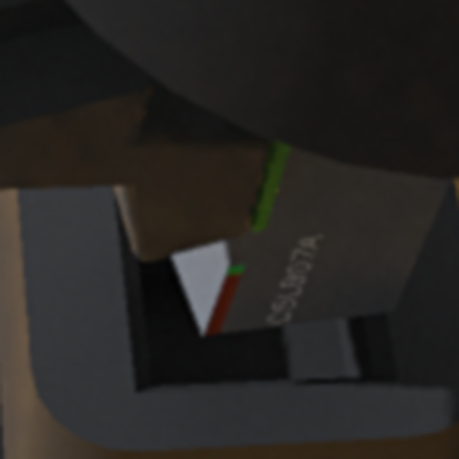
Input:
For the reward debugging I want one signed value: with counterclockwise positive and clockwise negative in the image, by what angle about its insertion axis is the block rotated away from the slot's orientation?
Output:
11°
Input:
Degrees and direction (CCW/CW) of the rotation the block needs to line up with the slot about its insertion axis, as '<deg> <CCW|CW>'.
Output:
11 CW
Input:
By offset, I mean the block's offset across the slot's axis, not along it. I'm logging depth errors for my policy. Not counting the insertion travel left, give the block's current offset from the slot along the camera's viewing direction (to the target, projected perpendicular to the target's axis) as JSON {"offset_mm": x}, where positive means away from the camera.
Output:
{"offset_mm": 1.0}
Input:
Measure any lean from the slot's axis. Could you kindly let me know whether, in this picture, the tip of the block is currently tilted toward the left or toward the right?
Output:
The tip is tilted toward the left.
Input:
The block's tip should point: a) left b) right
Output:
b
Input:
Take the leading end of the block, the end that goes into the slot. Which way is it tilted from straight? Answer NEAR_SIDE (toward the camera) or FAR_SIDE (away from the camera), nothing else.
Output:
NEAR_SIDE
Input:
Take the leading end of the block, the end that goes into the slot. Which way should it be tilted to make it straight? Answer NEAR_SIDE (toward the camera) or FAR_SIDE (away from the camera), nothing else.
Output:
FAR_SIDE
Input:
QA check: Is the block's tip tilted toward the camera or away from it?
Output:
The tip is tilted 6° toward the camera.
